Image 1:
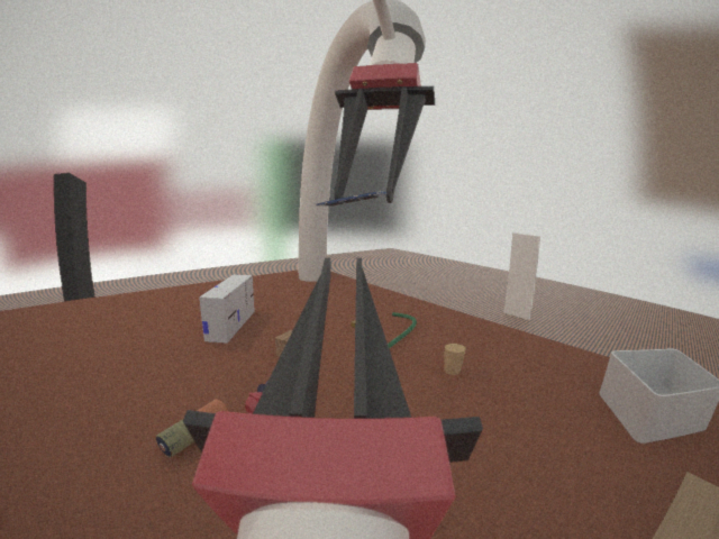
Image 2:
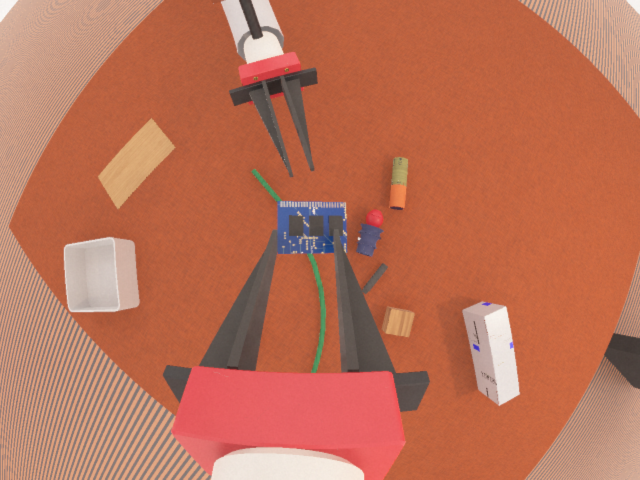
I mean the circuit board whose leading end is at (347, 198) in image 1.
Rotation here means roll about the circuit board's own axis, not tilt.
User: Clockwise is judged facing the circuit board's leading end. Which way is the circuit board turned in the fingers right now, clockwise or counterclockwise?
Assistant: Counterclockwise
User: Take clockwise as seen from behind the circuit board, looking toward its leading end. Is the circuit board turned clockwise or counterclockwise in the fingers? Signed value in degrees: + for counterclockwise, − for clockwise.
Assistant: -12
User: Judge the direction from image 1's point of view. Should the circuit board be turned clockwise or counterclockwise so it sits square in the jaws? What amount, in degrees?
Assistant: Clockwise, 12 degrees
